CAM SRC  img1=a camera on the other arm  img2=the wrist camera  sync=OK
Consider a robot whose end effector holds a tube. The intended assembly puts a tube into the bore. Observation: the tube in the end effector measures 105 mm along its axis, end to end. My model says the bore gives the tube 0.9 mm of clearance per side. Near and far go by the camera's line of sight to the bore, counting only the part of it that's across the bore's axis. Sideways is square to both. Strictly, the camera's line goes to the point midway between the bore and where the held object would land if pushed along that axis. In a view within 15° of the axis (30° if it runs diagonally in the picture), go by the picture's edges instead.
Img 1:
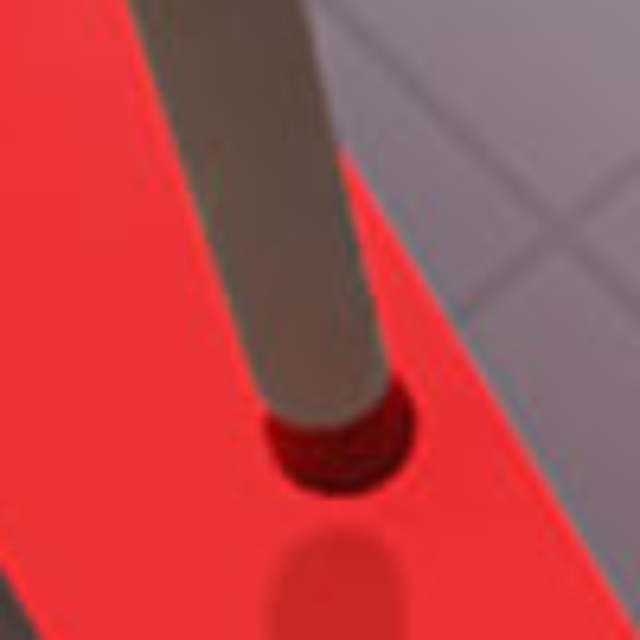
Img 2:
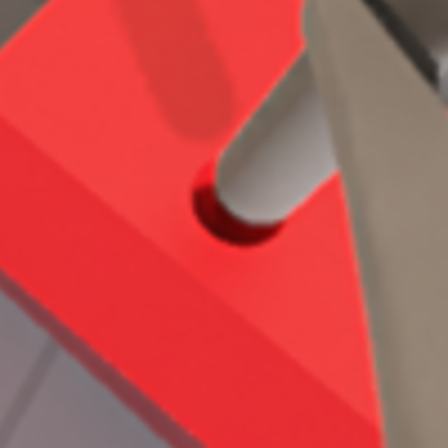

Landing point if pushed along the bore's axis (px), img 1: (346, 409)
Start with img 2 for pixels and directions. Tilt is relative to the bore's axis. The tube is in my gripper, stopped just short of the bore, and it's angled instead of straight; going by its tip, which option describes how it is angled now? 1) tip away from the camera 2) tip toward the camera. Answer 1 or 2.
1
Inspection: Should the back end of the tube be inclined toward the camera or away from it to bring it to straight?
The back end should be inclined 9° away from the camera.
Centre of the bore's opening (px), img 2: (239, 200)
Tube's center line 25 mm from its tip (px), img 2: (308, 124)
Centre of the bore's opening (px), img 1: (341, 426)
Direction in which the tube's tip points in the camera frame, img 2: [0.00, 0.33, 0.95]
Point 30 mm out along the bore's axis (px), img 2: (293, 99)
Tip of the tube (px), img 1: (319, 364)
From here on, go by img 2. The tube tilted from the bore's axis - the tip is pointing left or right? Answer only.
Left
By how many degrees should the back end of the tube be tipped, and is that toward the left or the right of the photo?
4°, toward the left.
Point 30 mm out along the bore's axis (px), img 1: (260, 296)
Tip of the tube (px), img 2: (259, 178)
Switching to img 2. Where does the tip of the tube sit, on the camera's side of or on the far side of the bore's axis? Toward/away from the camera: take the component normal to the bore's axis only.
Camera's side
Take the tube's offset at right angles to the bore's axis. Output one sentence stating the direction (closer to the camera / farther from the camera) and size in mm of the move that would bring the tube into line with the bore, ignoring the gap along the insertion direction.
Move it 1.3 mm farther from the camera.
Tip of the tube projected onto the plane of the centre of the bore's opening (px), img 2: (241, 211)
